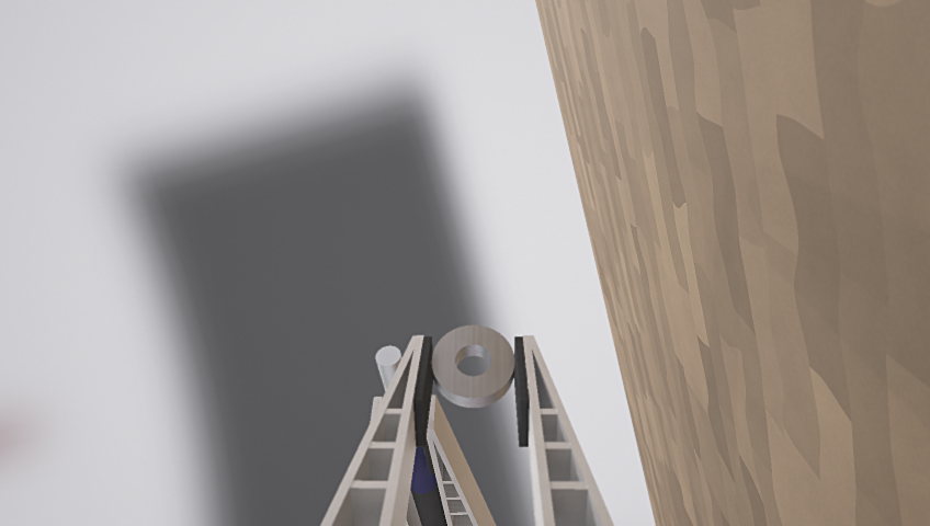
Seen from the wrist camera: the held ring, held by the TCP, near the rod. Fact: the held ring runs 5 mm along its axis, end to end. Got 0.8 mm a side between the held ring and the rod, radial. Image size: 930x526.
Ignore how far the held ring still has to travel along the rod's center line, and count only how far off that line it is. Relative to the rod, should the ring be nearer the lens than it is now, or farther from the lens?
Farther

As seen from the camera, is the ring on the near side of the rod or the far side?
near

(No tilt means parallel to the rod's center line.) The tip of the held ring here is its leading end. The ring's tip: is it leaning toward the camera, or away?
away

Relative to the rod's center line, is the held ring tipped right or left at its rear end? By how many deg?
2 degrees right
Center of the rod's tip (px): (388, 355)
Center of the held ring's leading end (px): (473, 371)
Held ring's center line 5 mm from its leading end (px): (473, 360)
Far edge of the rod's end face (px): (386, 346)
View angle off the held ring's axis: 29 degrees
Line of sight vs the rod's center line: 40 degrees
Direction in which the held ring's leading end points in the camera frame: [0.03, 0.62, 0.79]
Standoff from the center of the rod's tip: 9.9 mm
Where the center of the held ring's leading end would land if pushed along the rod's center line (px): (477, 395)
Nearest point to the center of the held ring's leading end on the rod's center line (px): (381, 332)
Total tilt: 9 degrees
